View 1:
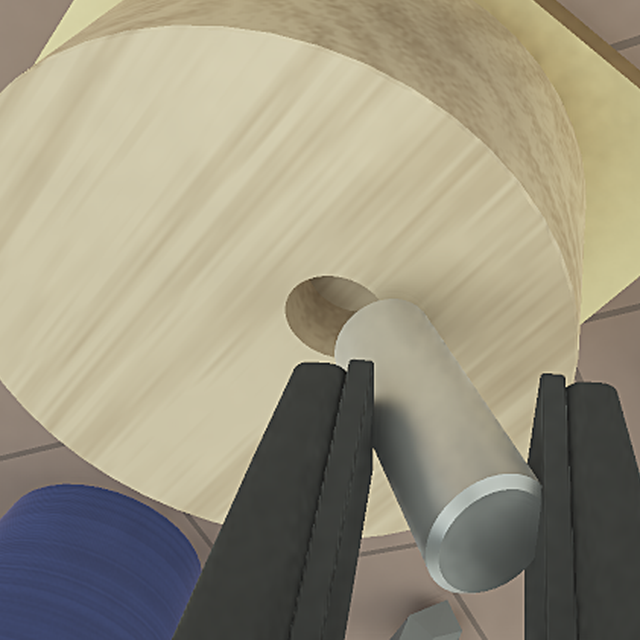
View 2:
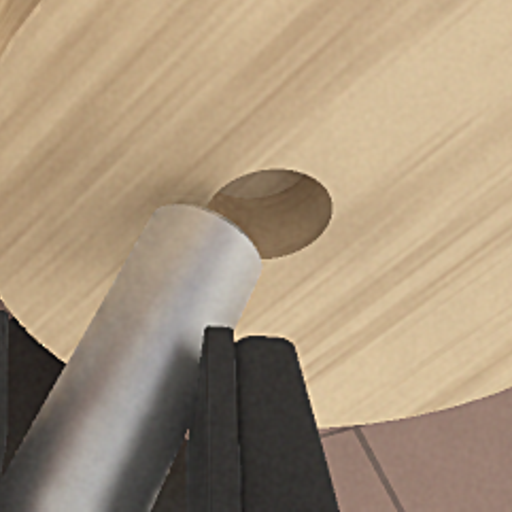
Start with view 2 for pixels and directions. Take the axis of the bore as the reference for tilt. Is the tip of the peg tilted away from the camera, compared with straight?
No
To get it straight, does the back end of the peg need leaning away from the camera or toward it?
Toward the camera
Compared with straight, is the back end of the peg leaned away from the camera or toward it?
Away from the camera
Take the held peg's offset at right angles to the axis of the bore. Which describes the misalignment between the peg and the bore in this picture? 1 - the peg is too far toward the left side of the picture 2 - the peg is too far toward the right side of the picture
1
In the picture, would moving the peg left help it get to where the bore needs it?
No
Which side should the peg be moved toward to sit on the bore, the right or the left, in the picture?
right
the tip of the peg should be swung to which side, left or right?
left
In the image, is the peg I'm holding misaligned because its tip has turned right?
Yes
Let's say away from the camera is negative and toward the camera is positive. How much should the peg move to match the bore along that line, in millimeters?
-1.4 mm
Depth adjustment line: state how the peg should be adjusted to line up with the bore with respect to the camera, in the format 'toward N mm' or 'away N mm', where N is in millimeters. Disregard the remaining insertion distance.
away 1.4 mm
